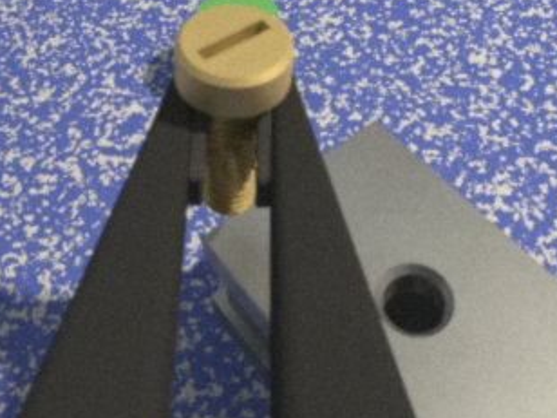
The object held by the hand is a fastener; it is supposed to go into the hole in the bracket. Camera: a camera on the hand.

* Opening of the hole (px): x=414, y=299
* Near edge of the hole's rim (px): x=417, y=329
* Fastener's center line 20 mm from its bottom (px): x=231, y=123
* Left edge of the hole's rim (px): x=382, y=298
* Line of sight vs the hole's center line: 29°
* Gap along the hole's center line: 8 mm
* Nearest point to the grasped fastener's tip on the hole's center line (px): x=417, y=274
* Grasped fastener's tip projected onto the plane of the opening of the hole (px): x=231, y=221

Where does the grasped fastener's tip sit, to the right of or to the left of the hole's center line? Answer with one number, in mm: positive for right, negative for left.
-33

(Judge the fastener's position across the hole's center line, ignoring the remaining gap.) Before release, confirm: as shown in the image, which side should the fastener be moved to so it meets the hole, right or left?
Right

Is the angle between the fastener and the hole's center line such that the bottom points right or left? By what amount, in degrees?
6° left

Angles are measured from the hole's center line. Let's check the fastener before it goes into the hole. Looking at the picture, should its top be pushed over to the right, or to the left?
Left

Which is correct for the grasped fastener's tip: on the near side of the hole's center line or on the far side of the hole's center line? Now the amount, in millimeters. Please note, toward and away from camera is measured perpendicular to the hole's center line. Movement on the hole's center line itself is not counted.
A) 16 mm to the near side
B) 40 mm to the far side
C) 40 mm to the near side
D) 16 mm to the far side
D

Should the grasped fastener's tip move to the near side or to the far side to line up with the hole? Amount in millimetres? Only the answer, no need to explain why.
16 mm to the near side

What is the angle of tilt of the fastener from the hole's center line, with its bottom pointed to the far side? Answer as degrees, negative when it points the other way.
-2
